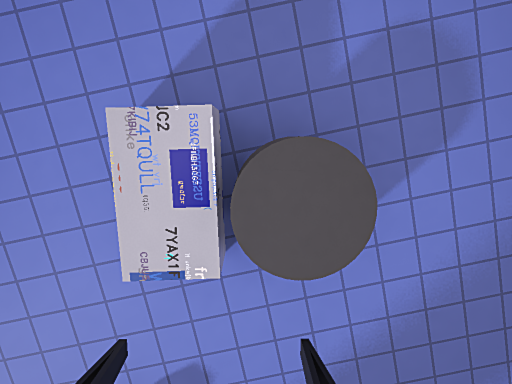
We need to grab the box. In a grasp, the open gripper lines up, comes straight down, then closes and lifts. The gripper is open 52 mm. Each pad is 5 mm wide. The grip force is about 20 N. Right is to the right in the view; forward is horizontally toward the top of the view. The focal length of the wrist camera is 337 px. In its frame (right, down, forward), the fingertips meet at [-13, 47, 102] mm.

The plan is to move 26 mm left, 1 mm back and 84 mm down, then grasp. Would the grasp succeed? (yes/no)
yes

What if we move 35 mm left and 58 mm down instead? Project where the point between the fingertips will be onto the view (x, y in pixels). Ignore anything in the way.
[151, 271]

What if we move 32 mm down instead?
[223, 297]

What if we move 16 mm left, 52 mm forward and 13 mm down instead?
[162, 169]

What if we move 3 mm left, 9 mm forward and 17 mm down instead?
[210, 293]

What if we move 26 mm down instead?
[221, 304]
